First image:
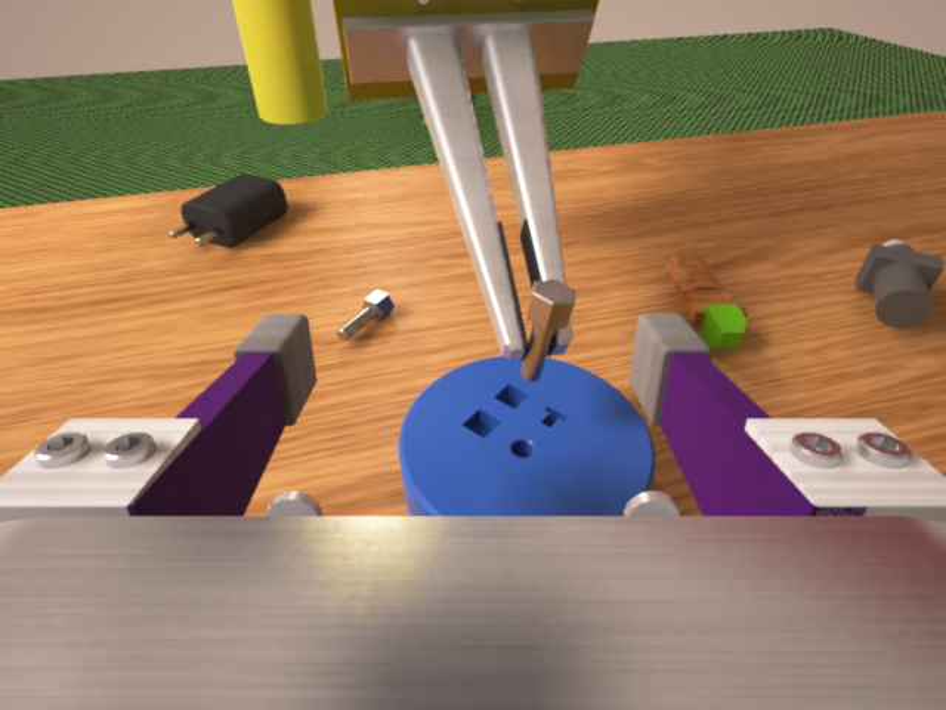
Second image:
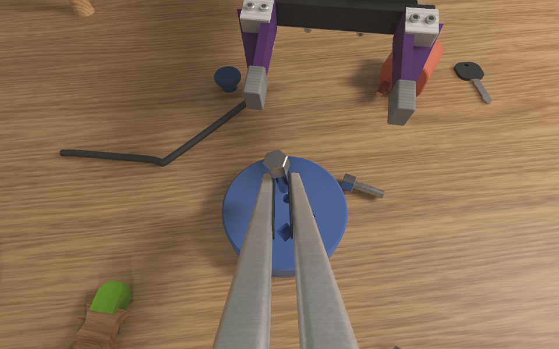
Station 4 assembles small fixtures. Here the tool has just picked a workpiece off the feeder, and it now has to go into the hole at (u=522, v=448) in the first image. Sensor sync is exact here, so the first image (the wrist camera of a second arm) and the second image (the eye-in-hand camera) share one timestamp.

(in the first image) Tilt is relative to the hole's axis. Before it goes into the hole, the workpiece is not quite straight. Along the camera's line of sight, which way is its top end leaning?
Away from the camera
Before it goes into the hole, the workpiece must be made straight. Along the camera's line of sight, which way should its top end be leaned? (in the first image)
Toward the camera
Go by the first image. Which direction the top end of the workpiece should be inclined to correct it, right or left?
It should be inclined to the left.
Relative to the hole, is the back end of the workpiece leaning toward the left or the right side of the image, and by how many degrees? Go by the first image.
Toward the right side, 9 degrees
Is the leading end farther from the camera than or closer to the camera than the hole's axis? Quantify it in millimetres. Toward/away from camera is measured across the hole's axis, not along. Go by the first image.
7 mm farther
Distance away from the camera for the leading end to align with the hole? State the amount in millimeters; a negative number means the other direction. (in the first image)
-7
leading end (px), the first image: [529, 376]
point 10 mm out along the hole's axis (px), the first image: [524, 426]
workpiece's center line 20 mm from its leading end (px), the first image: [545, 322]
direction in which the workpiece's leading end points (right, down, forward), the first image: [-0.15, 0.77, 0.62]
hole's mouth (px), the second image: [287, 198]
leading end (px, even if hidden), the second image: [284, 188]
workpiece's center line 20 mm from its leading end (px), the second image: [278, 170]
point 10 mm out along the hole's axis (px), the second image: [288, 191]
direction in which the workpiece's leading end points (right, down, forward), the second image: [0.17, 0.53, 0.83]
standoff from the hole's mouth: 25 mm
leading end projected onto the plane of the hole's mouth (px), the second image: [284, 207]
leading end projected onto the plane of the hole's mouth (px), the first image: [524, 432]
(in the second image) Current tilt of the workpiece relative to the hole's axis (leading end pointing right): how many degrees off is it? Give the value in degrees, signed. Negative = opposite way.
9
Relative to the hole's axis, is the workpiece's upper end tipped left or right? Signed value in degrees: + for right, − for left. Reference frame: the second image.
-9
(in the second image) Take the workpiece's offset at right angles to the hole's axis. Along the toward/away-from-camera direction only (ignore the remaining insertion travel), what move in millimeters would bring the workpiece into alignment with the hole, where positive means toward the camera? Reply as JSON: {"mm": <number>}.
{"mm": -7}
